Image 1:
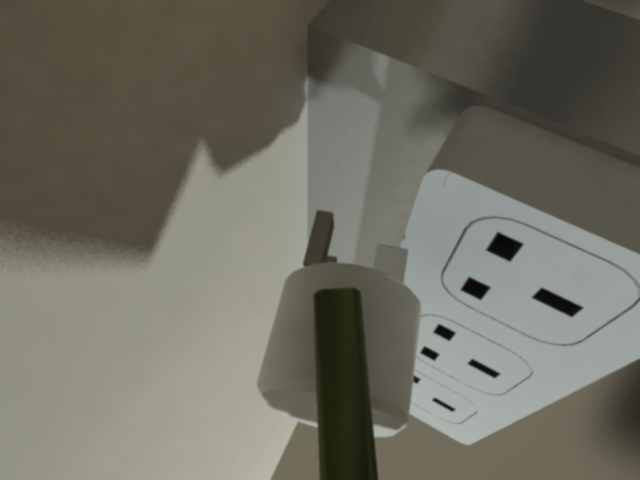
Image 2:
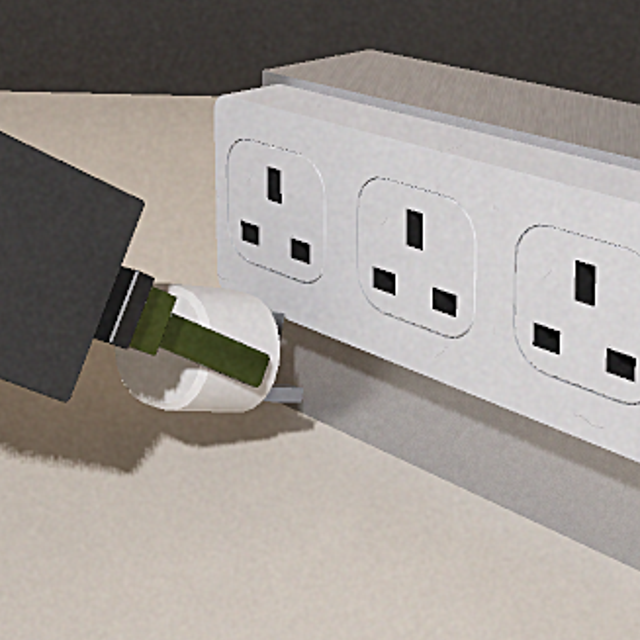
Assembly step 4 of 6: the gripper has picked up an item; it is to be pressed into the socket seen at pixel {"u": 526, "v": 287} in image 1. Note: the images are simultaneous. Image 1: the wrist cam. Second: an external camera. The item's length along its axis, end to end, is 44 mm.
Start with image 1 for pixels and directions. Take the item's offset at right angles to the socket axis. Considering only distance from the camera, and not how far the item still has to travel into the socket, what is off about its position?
It is too far from the camera
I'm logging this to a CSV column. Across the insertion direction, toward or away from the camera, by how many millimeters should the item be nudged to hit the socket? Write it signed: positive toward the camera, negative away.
6.2
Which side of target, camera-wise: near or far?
Far.
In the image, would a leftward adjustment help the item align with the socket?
No
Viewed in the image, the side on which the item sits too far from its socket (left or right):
Left
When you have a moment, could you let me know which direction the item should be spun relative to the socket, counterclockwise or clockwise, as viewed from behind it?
Clockwise
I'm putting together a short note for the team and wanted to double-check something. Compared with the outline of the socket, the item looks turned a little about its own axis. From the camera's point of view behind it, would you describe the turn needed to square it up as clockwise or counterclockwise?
Clockwise
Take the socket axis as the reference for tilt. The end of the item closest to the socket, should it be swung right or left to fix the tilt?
It should be swung right.
